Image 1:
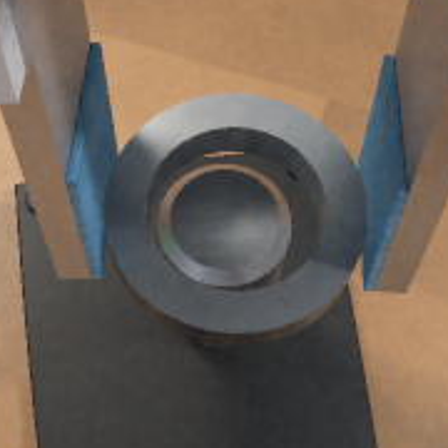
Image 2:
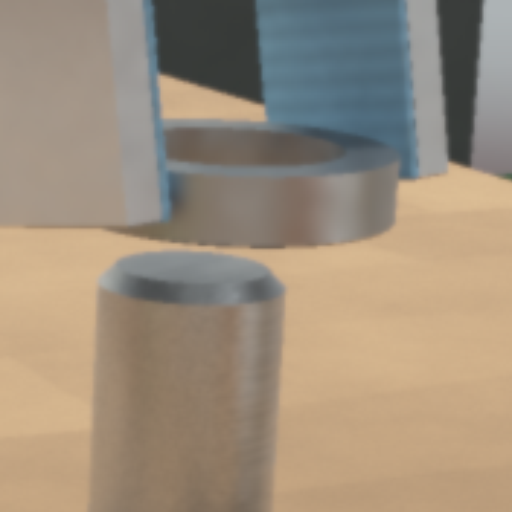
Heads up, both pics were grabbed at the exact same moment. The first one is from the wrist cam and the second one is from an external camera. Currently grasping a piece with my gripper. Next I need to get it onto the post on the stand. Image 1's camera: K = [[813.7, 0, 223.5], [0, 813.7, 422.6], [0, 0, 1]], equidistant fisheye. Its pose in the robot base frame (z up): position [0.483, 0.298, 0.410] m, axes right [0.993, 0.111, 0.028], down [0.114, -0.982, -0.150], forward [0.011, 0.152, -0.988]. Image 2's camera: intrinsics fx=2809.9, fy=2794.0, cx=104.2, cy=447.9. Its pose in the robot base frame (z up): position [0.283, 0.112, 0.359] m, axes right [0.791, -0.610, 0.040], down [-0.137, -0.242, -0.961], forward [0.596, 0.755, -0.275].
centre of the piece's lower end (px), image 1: (234, 226)
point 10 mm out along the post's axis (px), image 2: (196, 179)
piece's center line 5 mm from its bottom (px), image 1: (235, 212)
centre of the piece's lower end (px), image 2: (229, 214)
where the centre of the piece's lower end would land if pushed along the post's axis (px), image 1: (232, 242)
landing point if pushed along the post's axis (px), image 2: (225, 272)
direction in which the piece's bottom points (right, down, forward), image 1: [-0.03, 0.15, 0.99]
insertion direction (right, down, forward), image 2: [-0.04, 0.96, 0.28]
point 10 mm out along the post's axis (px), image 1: (227, 191)
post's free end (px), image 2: (192, 266)

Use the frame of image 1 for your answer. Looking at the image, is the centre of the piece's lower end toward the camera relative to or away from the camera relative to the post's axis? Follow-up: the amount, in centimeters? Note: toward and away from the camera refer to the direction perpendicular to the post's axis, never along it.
toward, 0.40 cm

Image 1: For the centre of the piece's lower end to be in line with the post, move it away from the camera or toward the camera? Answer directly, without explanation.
away
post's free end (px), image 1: (225, 218)
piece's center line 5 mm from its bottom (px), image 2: (231, 169)

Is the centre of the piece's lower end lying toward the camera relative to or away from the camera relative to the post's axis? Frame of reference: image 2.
toward
